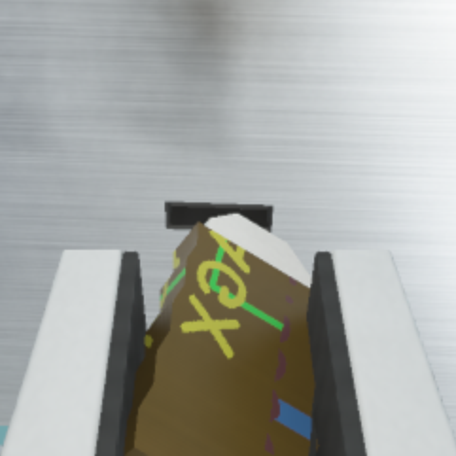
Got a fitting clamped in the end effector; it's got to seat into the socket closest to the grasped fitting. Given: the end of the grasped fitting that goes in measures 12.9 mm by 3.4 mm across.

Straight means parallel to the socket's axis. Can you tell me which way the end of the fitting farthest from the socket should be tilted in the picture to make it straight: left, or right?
Right

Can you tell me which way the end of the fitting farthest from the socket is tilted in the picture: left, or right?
Left

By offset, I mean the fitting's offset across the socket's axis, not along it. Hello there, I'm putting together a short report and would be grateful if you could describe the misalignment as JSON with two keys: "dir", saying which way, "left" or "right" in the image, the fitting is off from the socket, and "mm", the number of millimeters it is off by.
{"dir": "right", "mm": 5.1}

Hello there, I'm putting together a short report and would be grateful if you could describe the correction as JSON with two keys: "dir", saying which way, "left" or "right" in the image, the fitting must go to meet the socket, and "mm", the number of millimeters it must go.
{"dir": "left", "mm": 5.1}

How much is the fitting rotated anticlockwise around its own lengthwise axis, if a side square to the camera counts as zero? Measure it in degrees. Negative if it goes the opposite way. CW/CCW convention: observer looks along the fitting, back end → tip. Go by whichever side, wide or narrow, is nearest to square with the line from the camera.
-22

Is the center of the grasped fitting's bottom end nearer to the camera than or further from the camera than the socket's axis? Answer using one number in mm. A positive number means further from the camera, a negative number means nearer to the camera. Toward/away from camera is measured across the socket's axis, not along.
-15.6

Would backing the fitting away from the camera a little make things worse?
No

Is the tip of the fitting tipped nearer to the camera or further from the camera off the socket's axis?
Further

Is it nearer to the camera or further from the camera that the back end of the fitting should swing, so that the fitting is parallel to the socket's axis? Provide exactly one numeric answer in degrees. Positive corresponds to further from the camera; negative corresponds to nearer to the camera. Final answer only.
+5

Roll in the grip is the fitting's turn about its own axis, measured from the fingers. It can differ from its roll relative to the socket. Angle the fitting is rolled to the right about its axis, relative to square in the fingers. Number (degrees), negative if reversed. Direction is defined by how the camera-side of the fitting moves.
+29

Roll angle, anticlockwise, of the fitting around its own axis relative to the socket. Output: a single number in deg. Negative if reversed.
-28

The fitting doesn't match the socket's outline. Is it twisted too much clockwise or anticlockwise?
clockwise
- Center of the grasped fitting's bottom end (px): (258, 232)
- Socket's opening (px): (218, 217)
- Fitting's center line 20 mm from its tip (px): (220, 416)
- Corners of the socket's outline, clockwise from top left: (167, 203), (270, 207), (268, 230), (169, 227)
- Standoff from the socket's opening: 14.0 mm
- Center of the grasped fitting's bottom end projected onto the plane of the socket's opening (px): (256, 140)
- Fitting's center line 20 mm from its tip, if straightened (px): (262, 434)
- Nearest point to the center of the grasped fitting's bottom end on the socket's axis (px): (214, 311)
